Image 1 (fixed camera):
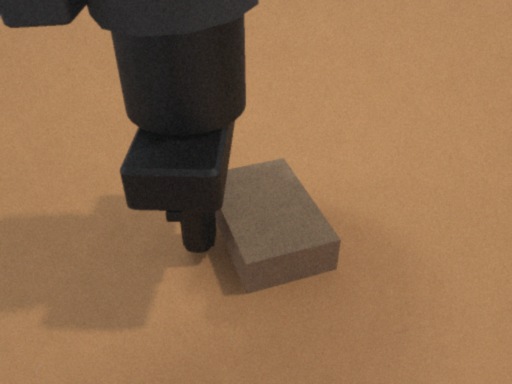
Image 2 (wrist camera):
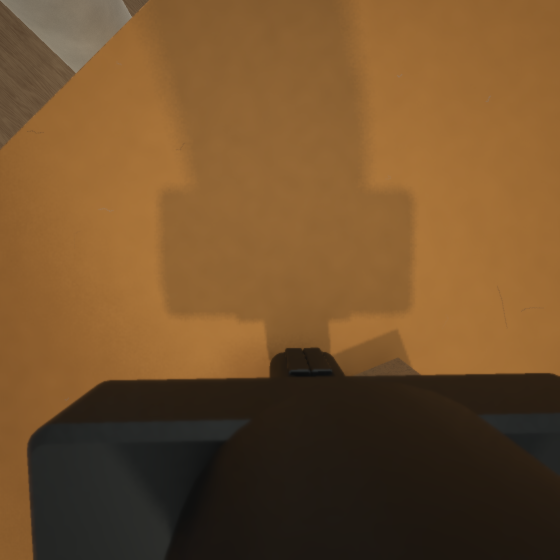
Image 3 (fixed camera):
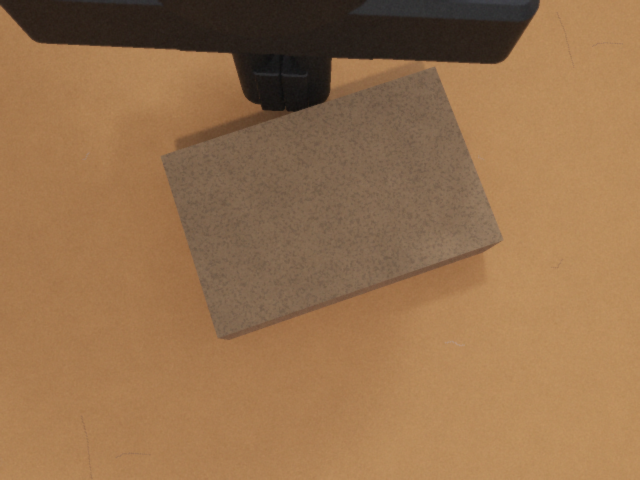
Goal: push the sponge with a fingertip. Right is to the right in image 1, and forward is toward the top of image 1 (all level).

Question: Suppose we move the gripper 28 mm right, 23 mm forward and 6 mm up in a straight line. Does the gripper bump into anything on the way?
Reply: Yes
